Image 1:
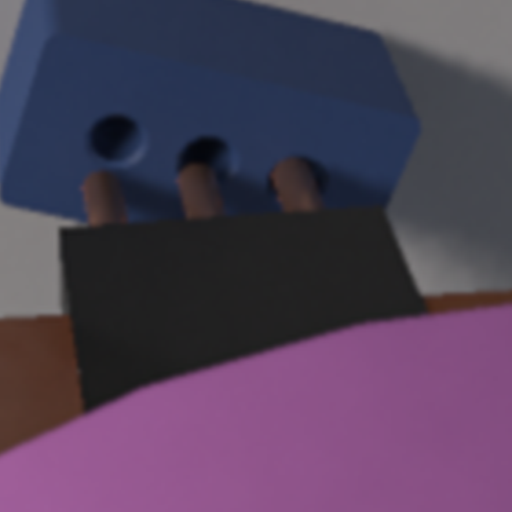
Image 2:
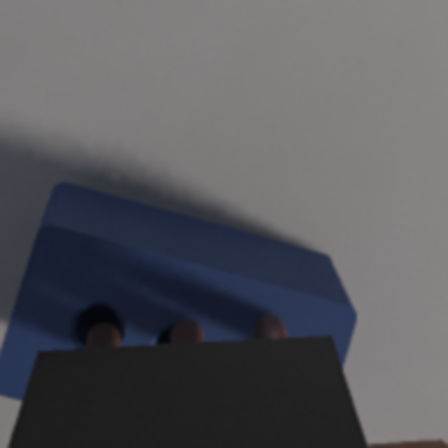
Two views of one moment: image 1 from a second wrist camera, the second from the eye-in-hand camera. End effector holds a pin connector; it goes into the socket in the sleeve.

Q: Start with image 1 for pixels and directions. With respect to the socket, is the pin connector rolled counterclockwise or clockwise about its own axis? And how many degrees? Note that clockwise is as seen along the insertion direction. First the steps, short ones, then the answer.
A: Across its tip, its midline runs from (84, 187) to (308, 172)
Matched to the socket, that would run from (89, 157) to (301, 202)
So it's rolled about 18° counterclockwise
=> 18 deg counterclockwise

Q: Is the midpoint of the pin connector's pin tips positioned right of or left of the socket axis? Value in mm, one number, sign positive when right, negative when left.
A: -1.2

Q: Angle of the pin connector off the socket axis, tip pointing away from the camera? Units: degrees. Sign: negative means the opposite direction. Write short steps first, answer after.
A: If it were straight, the pin connector would be seen about 31° from end-on
It's seen about 31° from end-on
Its tail end leans 31 - 31 = 0°
=> 0

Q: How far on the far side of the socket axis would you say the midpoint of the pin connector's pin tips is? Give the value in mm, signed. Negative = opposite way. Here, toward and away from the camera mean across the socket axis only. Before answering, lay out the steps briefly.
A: Image 1: tip at (196, 180), socket at (207, 162)
Image 2: tip at (187, 335), socket at (177, 349)
Let g be the gap along the axis, d the offset away from image 1's camera, and s the offset to the right in image 1
s ≈ -1.2 mm
In image 1 it looks 1.2 mm out along the axis: 0.51 g + 0.86 d + 0.01 s = 1.2
In image 2 it looks -1.2 mm out along the axis: 0.36 g - 0.92 d + 0.16 s = -1.2
Solving: g = 0.3 mm, d = 1.2 mm
=> +1.2
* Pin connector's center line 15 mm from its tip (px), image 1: (222, 276)
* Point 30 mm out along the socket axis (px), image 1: (257, 374)
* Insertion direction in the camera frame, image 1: [-0.02, -0.55, 0.83]
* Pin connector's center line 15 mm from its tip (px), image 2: (187, 405)
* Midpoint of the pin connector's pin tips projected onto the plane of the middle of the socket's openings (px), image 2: (187, 333)
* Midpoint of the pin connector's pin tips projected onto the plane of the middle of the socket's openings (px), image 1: (196, 177)
